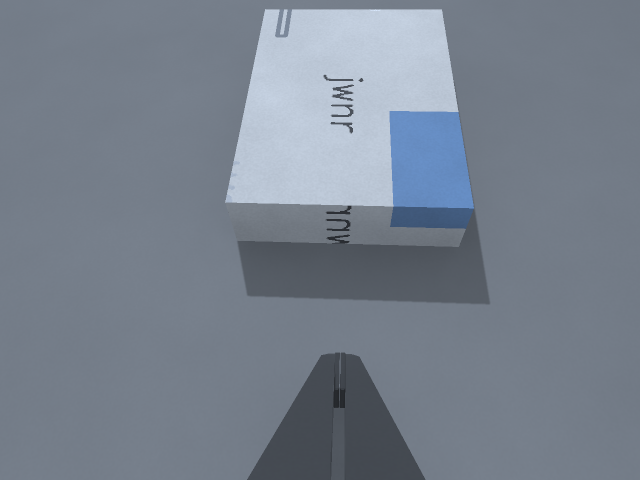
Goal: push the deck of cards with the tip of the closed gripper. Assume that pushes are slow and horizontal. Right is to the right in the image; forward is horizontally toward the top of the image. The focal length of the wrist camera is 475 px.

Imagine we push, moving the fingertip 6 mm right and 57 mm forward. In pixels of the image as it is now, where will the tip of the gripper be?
(355, 190)

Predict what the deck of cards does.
It slides along with almost no turn.

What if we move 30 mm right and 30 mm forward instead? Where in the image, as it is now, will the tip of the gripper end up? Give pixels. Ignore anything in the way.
(441, 260)

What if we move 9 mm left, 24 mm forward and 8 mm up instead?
(304, 266)

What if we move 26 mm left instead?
(238, 362)

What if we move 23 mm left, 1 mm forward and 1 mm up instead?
(250, 355)
